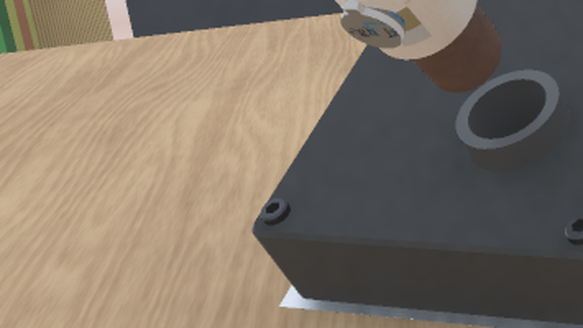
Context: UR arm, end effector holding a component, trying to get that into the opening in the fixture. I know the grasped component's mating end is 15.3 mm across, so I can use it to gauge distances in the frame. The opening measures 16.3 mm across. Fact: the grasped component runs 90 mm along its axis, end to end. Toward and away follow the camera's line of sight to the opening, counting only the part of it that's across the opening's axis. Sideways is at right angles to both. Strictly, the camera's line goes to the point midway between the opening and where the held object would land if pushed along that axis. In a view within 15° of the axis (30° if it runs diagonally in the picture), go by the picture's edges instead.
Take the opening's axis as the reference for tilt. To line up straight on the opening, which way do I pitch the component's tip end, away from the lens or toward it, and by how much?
Toward the lens, 15°
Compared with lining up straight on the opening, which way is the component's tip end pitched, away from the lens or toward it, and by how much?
Away from the lens, 15°
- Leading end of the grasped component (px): (466, 57)
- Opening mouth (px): (506, 108)
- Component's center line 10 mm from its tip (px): (441, 28)
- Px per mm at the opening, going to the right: 5.2
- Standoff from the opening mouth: 13.9 mm
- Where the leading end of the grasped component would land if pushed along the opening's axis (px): (495, 112)
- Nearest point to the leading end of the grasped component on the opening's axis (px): (477, 53)
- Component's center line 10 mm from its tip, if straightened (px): (443, 15)
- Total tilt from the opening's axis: 17°
